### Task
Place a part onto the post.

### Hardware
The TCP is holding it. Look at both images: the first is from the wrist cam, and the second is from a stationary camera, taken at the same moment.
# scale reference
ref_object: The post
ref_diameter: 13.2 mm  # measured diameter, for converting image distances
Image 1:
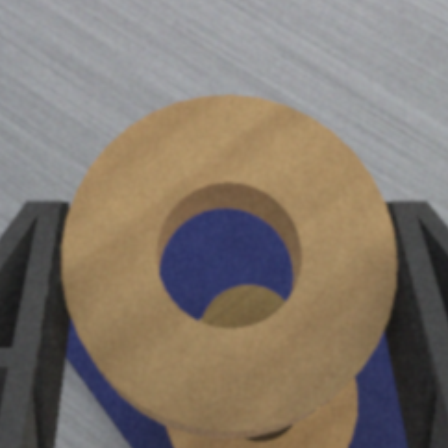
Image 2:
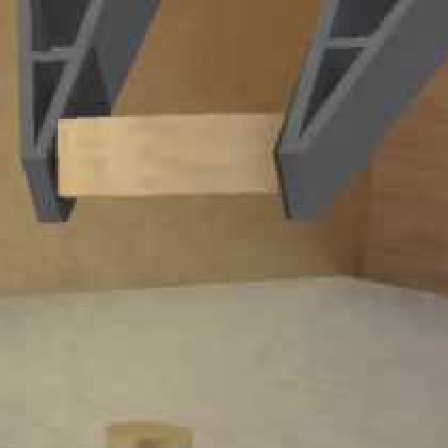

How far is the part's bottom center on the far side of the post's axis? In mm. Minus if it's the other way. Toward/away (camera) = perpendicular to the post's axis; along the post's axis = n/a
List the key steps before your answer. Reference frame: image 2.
Bottom at (172, 194), post at (149, 430)
Gap along the axis ≈ 34.8 mm
Pushed straight on, it lands at (158, 430)
Its miss has a component of 0.6 px away from the camera
Scale that way ≈ 1.3 px/mm
Offset = 0.6 / 1.3 = 0.5 mm
=> 0.5
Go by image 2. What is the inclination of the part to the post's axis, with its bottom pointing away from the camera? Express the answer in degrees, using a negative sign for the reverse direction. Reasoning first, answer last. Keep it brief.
If it were straight, the part would be seen about 84° from end-on
It's seen about 89° from end-on
Its back end leans 89 - 84 = 5° away from the camera, so its bottom points towards the camera
=> -5
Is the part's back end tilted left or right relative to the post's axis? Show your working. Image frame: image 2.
Bottom at (172, 194)
10 mm back along its center line: (172, 123)
If it were straight, that would be at (176, 123)
The difference has a component of 4.0 px left
At about 7.0 px/mm, that's 4.0 / 7.0 = 0.6 mm
Its back end leans asin(0.6 / 10) = 3° that way, so its bottom points right
=> Left
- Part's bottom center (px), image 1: (226, 274)
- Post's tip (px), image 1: (248, 334)
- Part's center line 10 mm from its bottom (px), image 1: (228, 255)
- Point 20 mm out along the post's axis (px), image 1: (242, 298)
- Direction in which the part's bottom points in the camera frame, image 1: [0.00, 0.40, 0.92]
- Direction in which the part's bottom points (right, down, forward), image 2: [0.02, 0.98, 0.19]
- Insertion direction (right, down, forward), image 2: [-0.02, 0.96, 0.29]
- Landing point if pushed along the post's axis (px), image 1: (239, 341)
